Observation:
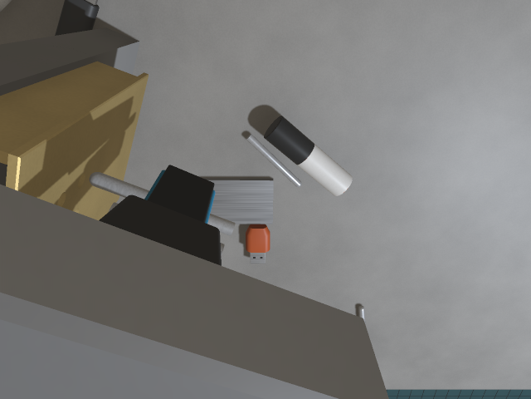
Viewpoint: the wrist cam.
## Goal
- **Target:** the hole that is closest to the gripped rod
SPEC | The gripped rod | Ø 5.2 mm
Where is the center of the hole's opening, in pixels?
[81, 180]
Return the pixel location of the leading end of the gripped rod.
[90, 176]
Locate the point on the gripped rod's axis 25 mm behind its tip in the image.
[161, 203]
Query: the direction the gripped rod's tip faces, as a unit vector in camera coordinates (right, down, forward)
[-0.91, -0.36, -0.22]
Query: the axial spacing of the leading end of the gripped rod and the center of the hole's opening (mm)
3
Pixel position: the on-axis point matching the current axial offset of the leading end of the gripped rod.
[90, 183]
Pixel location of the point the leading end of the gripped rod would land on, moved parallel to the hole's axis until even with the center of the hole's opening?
[81, 173]
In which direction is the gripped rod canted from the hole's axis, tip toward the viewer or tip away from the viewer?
Toward
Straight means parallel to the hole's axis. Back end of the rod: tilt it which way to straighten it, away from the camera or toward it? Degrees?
Toward the camera, 3°
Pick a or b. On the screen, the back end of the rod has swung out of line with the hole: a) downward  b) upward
a
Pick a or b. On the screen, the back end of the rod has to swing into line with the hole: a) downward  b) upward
b
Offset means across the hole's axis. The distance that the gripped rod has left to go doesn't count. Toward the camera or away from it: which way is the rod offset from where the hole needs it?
Toward
